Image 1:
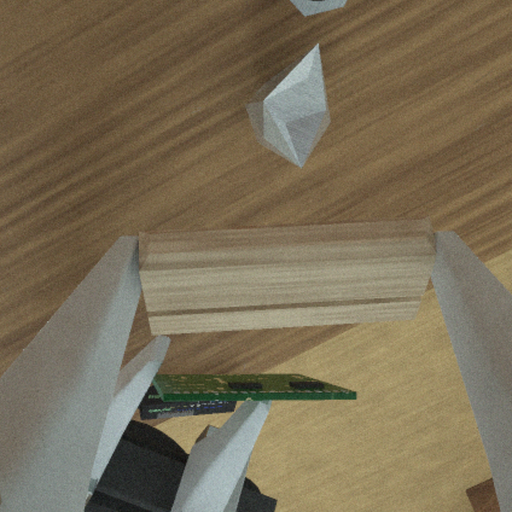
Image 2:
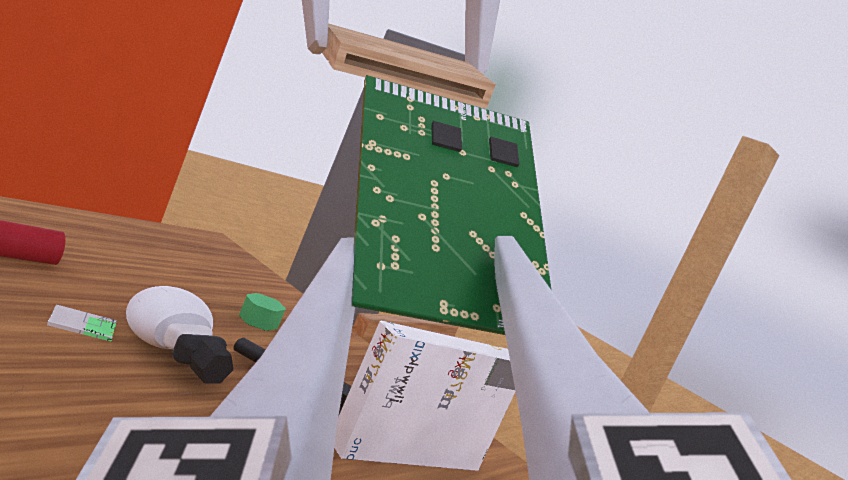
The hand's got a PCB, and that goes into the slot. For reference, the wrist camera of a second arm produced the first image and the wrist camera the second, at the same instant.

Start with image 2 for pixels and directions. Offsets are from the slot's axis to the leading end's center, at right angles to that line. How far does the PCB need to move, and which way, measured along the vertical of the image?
4.3 mm toward the bottom

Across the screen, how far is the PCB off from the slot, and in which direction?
2.1 mm to the left

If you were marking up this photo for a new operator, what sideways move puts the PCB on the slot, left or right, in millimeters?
Right, 2.1 mm

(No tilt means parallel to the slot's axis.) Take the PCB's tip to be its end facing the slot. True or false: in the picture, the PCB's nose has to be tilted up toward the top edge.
False

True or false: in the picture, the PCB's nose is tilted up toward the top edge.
True

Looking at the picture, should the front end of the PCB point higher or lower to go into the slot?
lower

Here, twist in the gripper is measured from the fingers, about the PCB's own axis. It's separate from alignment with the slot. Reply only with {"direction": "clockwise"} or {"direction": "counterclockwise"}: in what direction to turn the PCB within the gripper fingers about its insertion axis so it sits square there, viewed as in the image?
{"direction": "counterclockwise"}

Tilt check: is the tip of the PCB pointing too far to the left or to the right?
right

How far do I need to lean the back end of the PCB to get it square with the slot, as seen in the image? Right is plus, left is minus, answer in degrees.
15°

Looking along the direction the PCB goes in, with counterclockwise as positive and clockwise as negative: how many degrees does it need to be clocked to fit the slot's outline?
-2°
